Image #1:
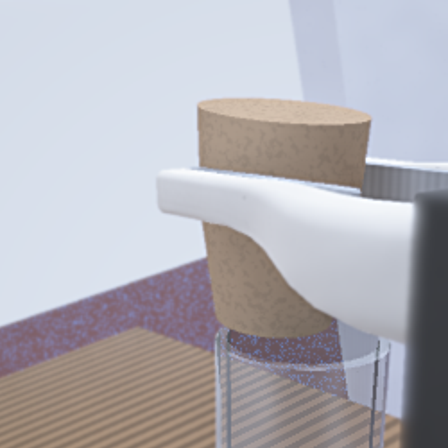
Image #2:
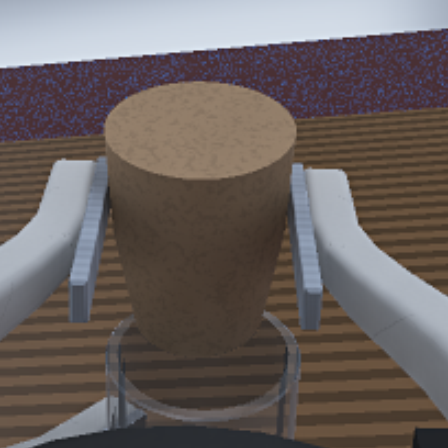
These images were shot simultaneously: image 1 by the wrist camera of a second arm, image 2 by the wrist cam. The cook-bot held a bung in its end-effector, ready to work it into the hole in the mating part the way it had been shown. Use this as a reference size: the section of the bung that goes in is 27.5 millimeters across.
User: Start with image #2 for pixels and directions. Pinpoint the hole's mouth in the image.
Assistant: [203, 350]
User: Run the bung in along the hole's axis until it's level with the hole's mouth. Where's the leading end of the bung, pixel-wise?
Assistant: [198, 324]
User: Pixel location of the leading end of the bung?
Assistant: [198, 312]
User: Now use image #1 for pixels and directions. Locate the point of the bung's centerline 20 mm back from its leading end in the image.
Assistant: [279, 208]
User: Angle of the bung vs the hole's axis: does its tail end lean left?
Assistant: no
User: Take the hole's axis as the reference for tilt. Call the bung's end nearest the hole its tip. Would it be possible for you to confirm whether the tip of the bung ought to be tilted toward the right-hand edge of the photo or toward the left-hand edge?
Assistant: It ought to be tilted toward the right-hand edge.
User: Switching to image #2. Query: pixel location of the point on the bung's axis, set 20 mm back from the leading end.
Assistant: [199, 215]
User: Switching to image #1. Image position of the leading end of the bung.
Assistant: [274, 316]
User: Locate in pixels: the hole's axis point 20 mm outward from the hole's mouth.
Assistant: [307, 227]
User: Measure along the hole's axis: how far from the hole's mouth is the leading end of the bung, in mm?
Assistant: 2.5 mm
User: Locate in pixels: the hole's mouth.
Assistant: [303, 337]
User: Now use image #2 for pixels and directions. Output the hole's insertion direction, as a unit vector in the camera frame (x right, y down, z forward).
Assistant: [-0.04, 0.89, 0.45]
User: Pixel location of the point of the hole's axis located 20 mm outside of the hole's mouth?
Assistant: [206, 248]
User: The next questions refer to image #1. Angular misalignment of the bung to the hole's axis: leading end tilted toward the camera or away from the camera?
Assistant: away
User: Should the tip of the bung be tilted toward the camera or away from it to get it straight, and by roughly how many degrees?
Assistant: Toward the camera, 3°
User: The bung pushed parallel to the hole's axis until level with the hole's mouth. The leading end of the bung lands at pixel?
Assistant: [273, 329]
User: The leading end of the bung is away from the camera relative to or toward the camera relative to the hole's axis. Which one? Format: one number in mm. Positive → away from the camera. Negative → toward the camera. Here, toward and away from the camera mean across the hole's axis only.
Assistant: 4.3
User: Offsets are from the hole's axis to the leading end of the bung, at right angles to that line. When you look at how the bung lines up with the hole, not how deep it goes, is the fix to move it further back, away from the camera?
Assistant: No
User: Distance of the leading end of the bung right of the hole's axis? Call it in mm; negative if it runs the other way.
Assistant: -5.6
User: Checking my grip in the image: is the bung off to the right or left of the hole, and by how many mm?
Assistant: Left, 5.6 mm
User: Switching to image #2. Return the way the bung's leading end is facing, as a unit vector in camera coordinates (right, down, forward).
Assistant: [-0.02, 0.86, 0.50]
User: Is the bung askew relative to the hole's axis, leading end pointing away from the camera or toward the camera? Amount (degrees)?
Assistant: 3° away
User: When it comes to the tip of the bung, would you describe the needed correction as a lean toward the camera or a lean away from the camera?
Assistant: Toward
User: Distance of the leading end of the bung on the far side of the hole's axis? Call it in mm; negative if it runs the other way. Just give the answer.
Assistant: 6.9
